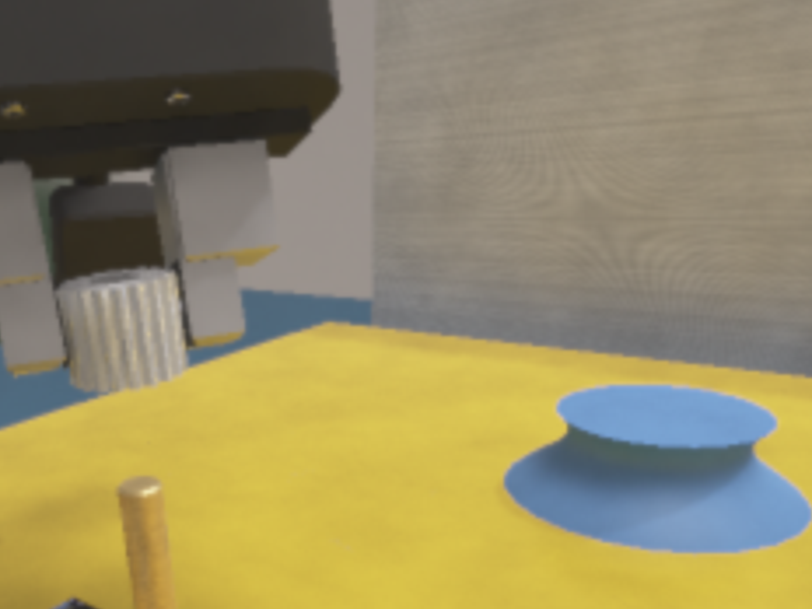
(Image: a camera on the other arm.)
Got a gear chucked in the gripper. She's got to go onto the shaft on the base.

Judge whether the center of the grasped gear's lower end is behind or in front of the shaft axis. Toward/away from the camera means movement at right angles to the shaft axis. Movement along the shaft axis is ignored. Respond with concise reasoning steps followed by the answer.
Leading end at [130, 374], shaft at [139, 483]
Gap along the axis ≈ 22.8 mm
Pushed straight on, it lands at [141, 460]
Its miss has a component of 22.9 px away from the viewer
Scale that way ≈ 1.51 px/mm
Offset = 22.9 / 1.51 = 15.2 mm
Answer: behind

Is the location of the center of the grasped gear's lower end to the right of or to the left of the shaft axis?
right

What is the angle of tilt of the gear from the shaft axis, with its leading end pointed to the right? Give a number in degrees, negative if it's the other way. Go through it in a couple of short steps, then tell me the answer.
Leading end at [130, 374]
20 mm back along its center line: [116, 291]
If it were straight, that would be at [119, 291]
The difference has a component of 3.1 px to the left
At about 4.28 px/mm, that's 3.1 / 4.28 = 0.7 mm
Its top leans asin(0.7 / 20) = 2° that way, so its leading end points to the right
Answer: 2
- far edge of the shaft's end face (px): [138, 476]
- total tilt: 2 deg
